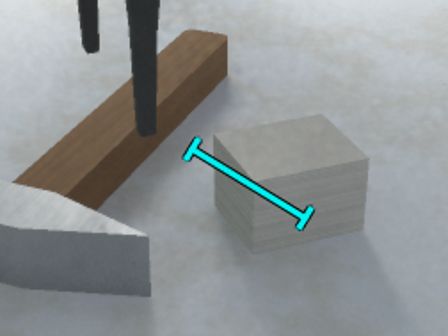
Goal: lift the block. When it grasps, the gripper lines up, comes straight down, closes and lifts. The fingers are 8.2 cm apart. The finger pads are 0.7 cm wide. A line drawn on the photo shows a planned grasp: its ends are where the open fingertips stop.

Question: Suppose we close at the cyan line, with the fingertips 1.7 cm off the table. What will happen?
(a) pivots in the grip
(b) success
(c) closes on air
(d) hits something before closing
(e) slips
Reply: b
